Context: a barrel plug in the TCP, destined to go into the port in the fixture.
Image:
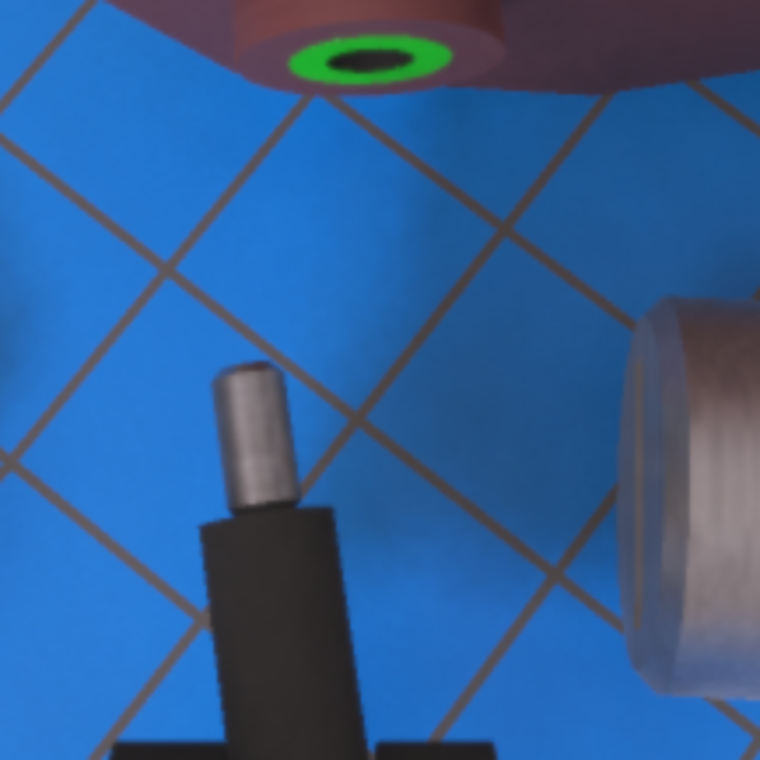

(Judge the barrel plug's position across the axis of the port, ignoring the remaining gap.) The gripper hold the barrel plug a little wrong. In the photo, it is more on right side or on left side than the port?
Left side
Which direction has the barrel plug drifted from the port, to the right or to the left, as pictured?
It has drifted to the left.
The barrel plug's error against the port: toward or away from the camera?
Away
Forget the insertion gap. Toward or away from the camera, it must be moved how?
Toward the camera
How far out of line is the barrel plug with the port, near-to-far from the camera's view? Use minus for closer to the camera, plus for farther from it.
+16.2 mm
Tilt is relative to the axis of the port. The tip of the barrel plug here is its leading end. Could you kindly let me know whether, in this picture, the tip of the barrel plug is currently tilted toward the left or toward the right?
The tip is tilted toward the left.
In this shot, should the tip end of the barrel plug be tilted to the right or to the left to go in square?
It should be tilted to the right.
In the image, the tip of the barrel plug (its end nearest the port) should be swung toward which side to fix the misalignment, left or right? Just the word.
right
